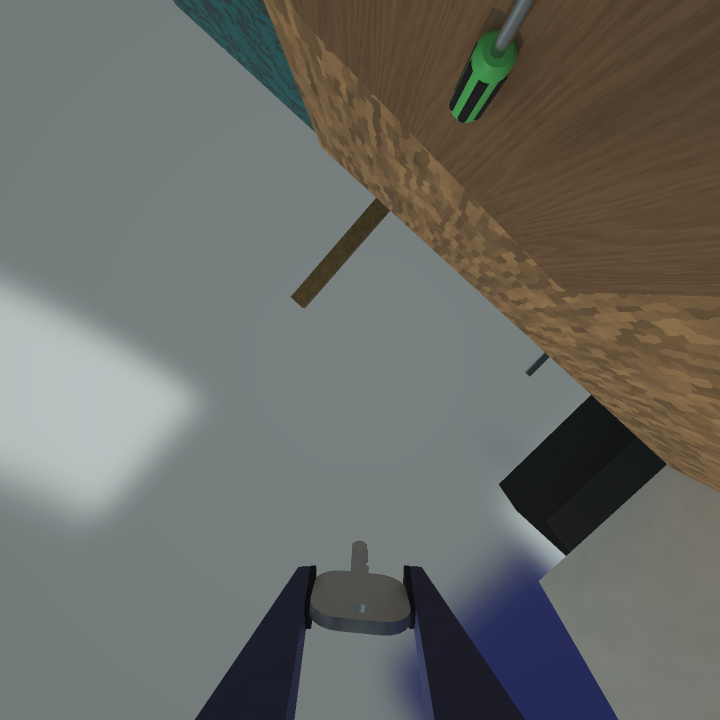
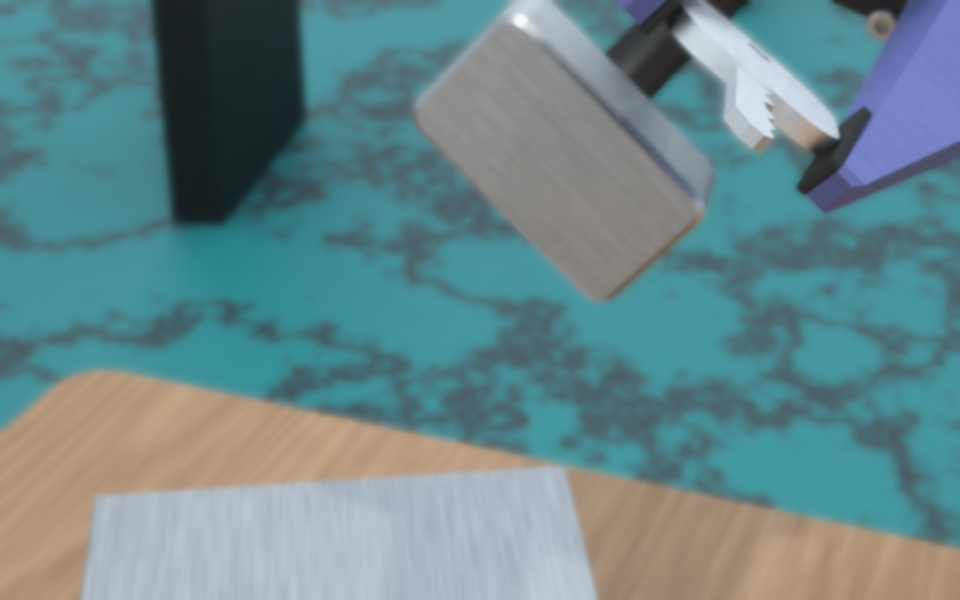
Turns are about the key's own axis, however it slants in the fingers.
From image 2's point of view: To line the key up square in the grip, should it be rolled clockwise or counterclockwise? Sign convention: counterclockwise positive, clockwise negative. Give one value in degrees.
-5.2

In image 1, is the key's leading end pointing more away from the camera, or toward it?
Away
